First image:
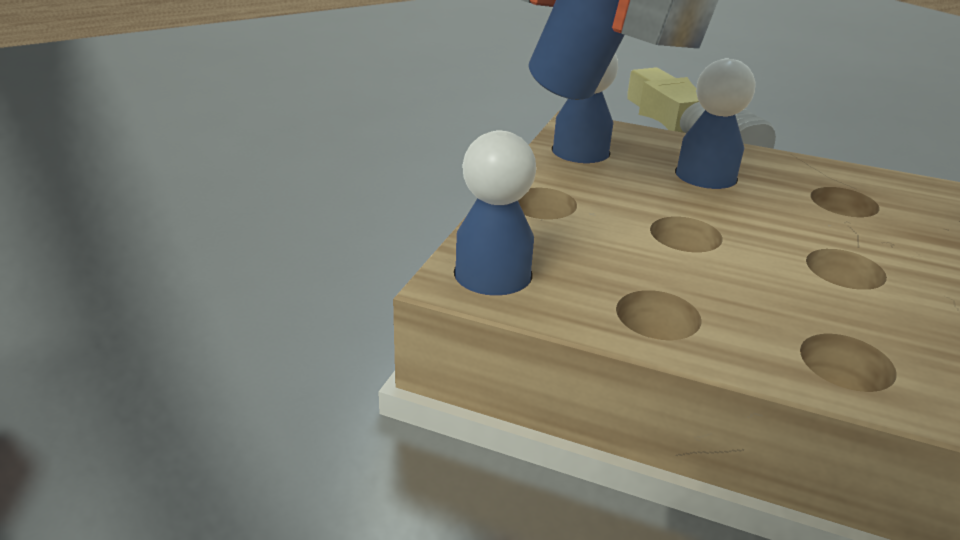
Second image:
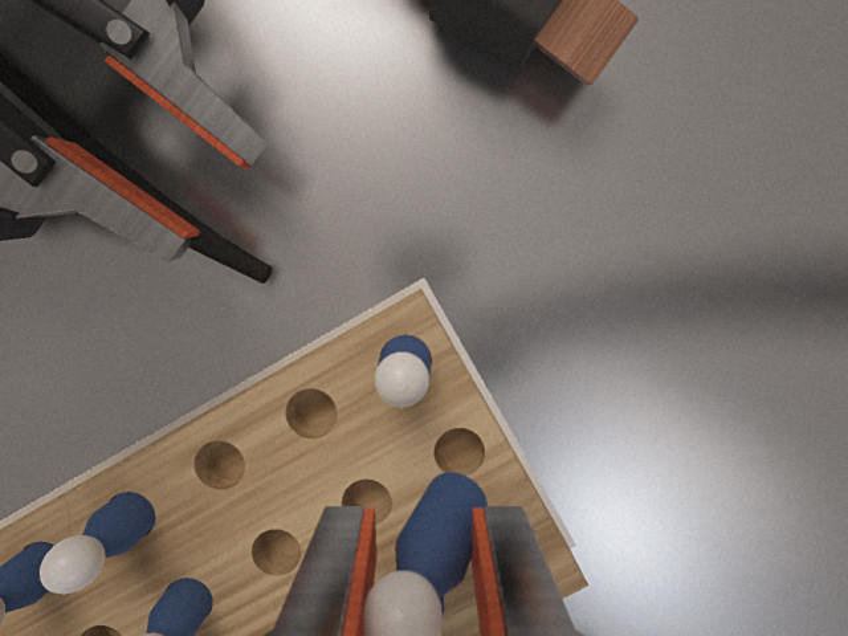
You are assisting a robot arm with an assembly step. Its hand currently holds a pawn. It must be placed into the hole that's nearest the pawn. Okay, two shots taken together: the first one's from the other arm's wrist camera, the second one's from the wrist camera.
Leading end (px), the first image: [560, 79]
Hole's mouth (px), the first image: [543, 202]
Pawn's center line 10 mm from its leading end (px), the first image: [585, 28]
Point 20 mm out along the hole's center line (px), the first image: [552, 104]
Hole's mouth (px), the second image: [459, 452]
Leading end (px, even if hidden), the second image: [457, 499]
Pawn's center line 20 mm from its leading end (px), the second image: [422, 572]
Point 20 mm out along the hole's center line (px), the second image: [466, 491]
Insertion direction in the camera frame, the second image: [0.00, -0.11, 0.99]
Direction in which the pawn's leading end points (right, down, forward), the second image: [0.34, -0.21, 0.92]
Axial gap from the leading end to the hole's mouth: 25.5 mm
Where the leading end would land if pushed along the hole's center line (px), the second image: [449, 448]
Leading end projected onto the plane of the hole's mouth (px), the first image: [547, 209]

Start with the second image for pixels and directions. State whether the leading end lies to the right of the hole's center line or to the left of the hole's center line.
Left

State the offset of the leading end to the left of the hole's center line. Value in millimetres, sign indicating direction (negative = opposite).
2.2

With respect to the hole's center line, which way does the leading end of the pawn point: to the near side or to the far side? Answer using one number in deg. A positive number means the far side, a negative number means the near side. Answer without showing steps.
-2.7

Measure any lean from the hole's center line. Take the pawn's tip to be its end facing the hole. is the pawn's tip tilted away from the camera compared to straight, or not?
no

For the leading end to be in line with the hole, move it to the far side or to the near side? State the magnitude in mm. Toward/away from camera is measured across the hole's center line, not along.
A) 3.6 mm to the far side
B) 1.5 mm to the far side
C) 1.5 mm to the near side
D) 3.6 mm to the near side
B

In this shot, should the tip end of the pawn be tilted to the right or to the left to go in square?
It should be tilted to the left.

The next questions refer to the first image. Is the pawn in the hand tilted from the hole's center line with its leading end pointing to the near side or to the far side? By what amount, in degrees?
10.1° to the far side

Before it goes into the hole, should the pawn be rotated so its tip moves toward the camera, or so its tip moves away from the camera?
It should be rotated so its tip moves toward the camera.
